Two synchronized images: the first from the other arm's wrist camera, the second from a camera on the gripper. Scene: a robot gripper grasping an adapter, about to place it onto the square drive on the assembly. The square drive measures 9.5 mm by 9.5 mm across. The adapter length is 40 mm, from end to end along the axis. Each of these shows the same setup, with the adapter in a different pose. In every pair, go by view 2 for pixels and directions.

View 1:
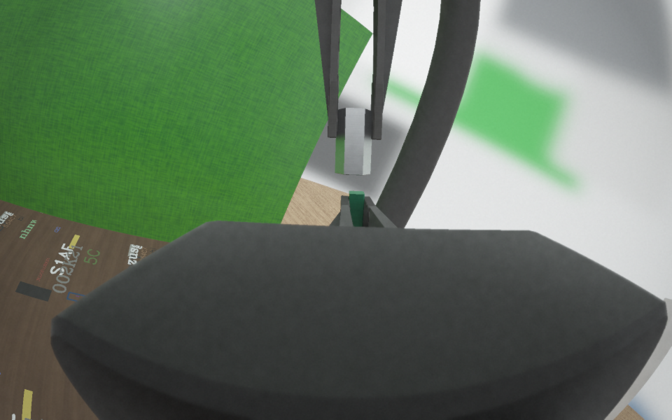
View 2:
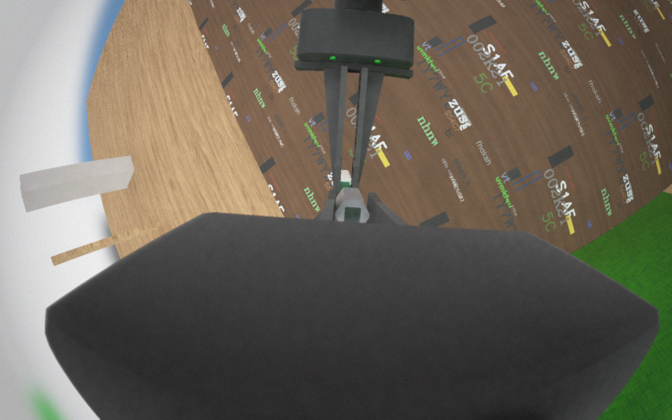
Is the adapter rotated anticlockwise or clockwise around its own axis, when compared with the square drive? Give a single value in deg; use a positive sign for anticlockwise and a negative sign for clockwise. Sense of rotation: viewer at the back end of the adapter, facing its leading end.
0
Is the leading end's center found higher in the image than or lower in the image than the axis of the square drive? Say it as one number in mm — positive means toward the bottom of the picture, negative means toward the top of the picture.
+1.4
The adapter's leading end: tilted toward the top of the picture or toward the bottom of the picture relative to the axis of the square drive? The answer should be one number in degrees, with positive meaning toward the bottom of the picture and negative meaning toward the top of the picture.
-2
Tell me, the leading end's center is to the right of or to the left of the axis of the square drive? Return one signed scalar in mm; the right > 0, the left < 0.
+2.9
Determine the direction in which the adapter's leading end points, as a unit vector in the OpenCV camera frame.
[-0.01, -0.27, 0.96]

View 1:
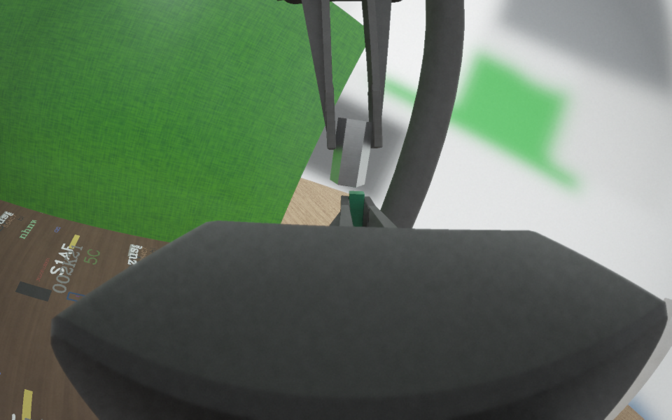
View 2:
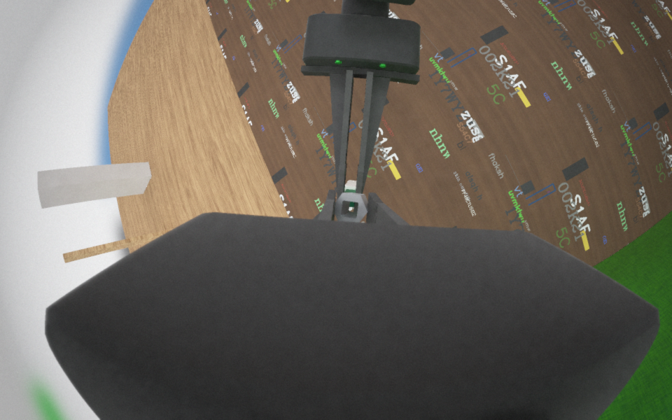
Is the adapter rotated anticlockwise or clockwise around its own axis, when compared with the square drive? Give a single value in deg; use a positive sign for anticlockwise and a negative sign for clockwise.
-1
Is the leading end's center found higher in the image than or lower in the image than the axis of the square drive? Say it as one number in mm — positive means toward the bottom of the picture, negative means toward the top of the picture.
+2.9
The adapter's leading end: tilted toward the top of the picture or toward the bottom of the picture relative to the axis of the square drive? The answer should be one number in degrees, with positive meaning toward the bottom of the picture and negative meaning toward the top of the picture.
+5
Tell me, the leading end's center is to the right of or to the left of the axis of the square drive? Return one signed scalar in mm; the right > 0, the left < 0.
+6.0
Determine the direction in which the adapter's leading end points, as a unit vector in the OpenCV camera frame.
[0.16, -0.07, 0.98]
